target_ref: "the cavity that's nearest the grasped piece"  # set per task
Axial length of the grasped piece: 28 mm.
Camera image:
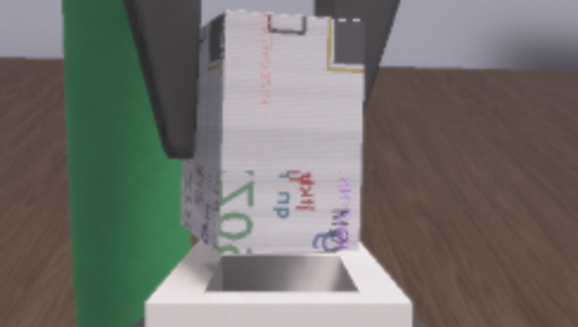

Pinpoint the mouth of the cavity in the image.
x=281, y=271
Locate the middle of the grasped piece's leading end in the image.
x=260, y=236
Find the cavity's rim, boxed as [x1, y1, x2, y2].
[203, 255, 359, 292]
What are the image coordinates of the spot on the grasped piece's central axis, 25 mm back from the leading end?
x=265, y=53
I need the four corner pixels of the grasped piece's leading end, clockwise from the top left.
x=180, y=224, x=290, y=222, x=358, y=251, x=218, y=255
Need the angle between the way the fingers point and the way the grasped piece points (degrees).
6°
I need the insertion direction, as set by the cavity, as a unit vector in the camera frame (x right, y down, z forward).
[0.00, 1.00, -0.02]
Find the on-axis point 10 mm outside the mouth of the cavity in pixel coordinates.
x=281, y=198
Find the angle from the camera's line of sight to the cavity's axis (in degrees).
80°
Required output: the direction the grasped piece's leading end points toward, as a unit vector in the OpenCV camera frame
[-0.03, 1.00, 0.00]
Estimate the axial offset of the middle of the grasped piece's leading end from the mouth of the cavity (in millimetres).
4.8 mm
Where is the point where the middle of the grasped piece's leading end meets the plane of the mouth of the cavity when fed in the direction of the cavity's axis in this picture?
x=260, y=271
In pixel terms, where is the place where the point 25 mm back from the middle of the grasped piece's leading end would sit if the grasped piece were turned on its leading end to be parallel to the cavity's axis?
x=260, y=54
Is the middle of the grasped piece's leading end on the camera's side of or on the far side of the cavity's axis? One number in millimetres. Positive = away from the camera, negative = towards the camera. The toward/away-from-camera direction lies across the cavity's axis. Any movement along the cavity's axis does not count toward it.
-0.1
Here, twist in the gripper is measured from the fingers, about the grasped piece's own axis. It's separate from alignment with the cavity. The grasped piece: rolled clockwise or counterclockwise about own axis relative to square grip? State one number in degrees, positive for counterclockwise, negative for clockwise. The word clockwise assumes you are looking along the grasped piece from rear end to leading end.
3
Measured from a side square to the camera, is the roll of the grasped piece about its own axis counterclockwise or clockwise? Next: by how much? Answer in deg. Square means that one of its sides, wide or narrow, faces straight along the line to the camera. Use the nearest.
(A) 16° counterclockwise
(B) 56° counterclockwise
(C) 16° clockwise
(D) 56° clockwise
A
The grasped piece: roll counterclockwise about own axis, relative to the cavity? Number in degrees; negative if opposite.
18
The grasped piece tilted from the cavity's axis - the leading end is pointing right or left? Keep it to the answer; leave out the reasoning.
Left
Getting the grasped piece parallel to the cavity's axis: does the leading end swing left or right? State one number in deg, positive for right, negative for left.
2
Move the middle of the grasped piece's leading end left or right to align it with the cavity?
Right
